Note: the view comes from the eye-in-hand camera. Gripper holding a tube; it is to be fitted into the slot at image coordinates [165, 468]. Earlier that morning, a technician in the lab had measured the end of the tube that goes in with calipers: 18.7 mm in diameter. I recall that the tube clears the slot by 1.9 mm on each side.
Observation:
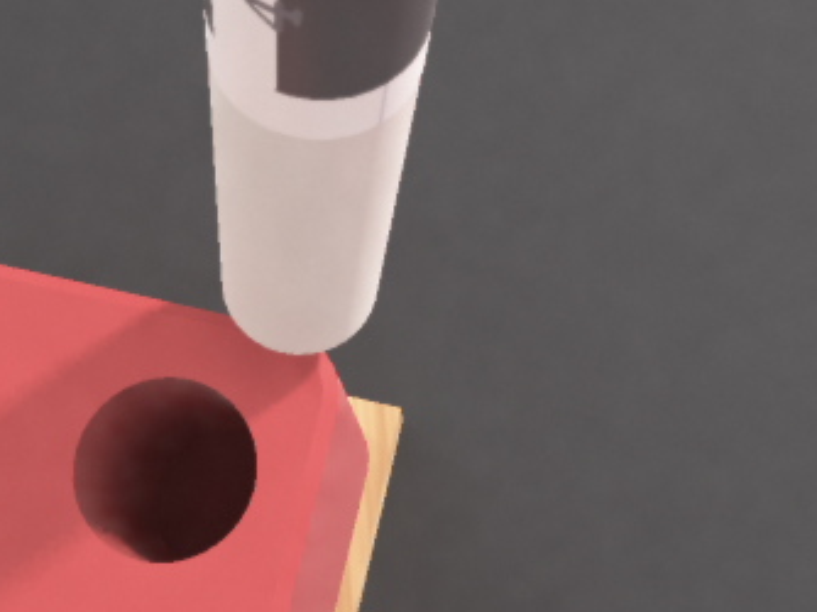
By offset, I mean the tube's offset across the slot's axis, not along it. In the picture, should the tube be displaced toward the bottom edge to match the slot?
Yes
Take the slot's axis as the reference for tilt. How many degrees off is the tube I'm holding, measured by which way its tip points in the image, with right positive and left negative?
-7°
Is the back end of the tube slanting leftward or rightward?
It slants rightward.
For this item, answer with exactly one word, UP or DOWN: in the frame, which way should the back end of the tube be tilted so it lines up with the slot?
DOWN
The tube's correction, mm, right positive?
-16.3 mm
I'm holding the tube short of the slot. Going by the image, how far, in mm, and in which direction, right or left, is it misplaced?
16.3 mm, right
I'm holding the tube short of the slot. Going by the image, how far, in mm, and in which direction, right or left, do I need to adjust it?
16.3 mm, left
